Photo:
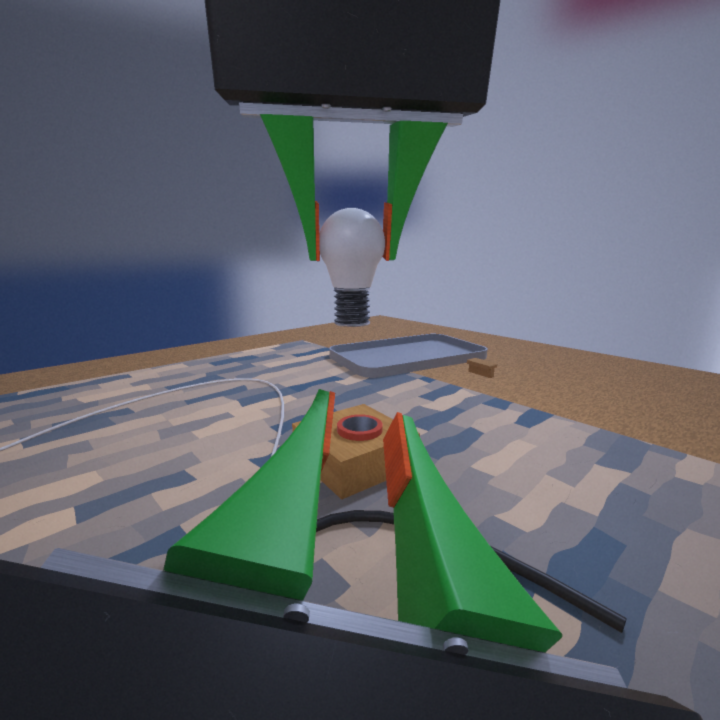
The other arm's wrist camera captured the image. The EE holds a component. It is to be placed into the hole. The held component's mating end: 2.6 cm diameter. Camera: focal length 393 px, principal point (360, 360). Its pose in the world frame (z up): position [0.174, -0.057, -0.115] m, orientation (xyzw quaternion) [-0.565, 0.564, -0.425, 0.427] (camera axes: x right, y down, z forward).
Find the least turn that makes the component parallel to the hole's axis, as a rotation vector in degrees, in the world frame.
[0, 0, 0]
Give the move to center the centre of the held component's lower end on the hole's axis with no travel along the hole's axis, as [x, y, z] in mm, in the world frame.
[7.8, -5.2, 0.0]
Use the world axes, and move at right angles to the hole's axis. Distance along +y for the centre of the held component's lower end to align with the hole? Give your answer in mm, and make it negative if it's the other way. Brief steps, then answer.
Move right ≈ 5.3 mm, along [0.01, -1.00, 0.00]
Move to the far side ≈ 7.7 mm, along [1.00, 0.01, 0.00]
y: 5.3 × -1.0 + 7.7 × 0.01 = -5.2 mm
So: -5.2
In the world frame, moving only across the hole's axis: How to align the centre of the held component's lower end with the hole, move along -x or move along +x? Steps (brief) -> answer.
Move right ≈ 5.3 mm, along [0.01, -1.00, 0.00]
Move to the far side ≈ 7.7 mm, along [1.00, 0.01, 0.00]
x: 5.3 × 0.01 + 7.7 × 1.0 = 7.8 mm
So: +x
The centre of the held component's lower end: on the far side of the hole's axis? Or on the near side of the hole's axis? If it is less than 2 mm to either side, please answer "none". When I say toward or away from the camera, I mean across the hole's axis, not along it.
near side
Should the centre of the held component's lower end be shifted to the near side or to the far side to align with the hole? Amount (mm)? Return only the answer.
far side, 7.7 mm
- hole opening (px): (359, 423)
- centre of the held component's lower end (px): (352, 323)
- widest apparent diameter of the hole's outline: 35 px
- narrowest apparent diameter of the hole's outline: 15 px
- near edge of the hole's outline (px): (360, 431)
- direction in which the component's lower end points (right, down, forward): [0.00, 0.96, 0.27]
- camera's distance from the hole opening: 31.0 cm
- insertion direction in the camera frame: [0.00, 0.96, 0.27]
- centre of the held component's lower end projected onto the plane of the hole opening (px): (353, 427)
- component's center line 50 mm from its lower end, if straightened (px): (351, 250)
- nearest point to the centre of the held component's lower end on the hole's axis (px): (359, 321)
